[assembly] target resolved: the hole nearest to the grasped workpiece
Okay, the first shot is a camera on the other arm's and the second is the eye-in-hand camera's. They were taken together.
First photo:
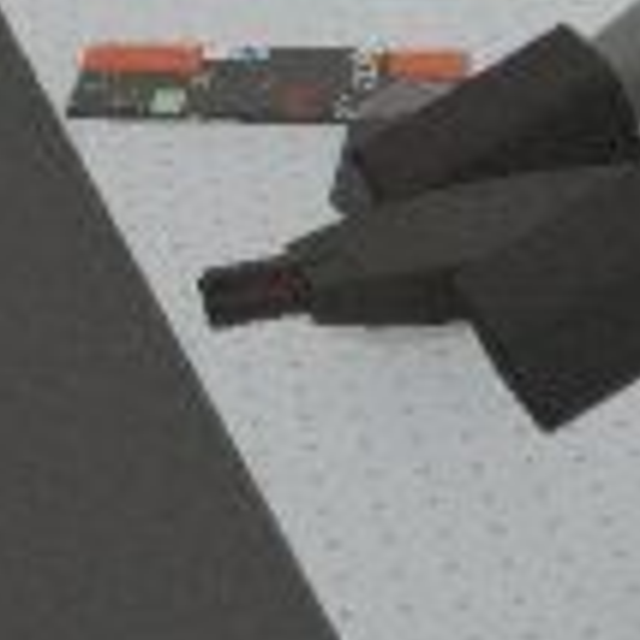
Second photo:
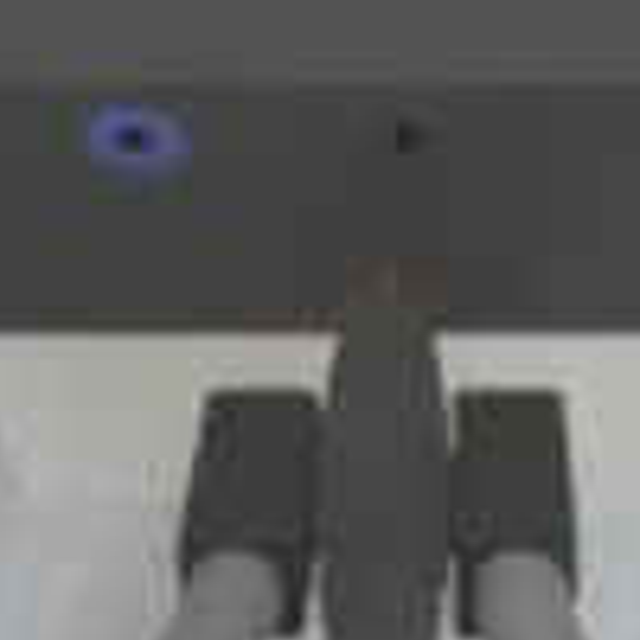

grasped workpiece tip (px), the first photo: x=206, y=300
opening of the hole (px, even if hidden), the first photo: x=81, y=250
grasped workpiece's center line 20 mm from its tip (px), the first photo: x=447, y=257
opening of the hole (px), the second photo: x=407, y=139
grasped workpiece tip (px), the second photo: x=389, y=245
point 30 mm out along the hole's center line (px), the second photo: x=402, y=406
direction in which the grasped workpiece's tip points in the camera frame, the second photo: [0.00, -0.83, 0.55]
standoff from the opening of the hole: 9.1 mm
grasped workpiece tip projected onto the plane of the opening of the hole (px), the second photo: x=390, y=171
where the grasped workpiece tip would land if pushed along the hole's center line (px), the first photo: x=91, y=320

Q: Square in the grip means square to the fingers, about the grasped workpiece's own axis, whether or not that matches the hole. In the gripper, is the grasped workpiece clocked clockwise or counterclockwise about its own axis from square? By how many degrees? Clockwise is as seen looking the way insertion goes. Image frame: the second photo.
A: Unclear from this view: somewhere between 21 degrees clockwise and 10 degrees counterclockwise. I'd look again from closer, or from another side.

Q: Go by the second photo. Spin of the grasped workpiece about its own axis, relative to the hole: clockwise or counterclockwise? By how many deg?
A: Unclear from this view: somewhere between 18 degrees clockwise and 13 degrees counterclockwise. A closer look or another angle would help.

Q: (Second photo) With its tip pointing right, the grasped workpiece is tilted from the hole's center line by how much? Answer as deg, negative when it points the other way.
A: 0

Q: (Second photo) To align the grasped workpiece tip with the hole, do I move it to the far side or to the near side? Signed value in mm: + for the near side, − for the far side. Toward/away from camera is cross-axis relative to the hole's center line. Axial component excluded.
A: 5.4

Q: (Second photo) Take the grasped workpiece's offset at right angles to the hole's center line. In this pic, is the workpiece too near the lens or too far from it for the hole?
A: Too far

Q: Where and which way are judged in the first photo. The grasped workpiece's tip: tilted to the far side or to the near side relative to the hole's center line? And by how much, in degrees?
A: 0 degrees
